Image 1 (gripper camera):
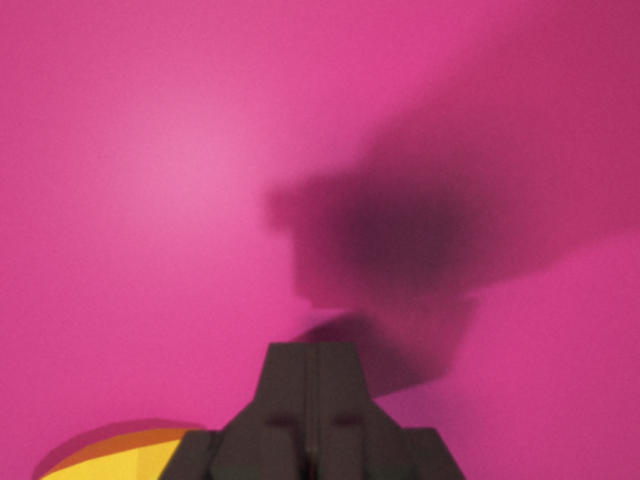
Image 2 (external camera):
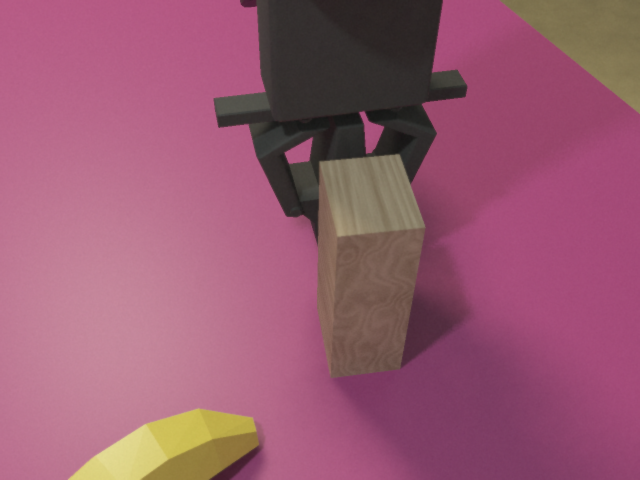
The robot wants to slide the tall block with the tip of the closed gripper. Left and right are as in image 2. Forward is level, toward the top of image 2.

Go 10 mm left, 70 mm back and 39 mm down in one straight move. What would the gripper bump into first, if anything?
The tall block
